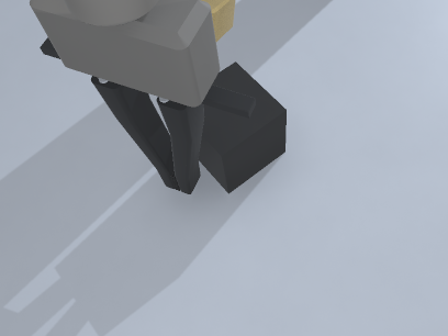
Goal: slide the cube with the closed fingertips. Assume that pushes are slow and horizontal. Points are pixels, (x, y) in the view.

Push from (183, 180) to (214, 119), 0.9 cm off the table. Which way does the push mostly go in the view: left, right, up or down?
up

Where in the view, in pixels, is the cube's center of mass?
(232, 128)

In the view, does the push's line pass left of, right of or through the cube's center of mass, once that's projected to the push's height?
Left of it

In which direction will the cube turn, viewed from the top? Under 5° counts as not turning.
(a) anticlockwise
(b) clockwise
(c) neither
b
